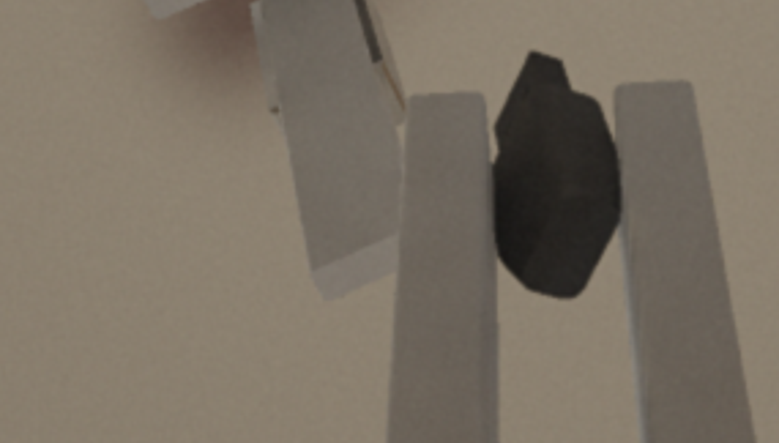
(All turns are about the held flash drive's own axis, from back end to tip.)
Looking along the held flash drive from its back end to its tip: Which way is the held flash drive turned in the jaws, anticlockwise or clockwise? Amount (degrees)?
Clockwise, 27 degrees
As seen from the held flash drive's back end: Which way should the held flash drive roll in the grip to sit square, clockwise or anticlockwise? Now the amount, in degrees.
Anticlockwise, 27 degrees
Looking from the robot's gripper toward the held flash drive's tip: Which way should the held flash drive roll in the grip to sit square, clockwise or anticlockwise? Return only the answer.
Anticlockwise
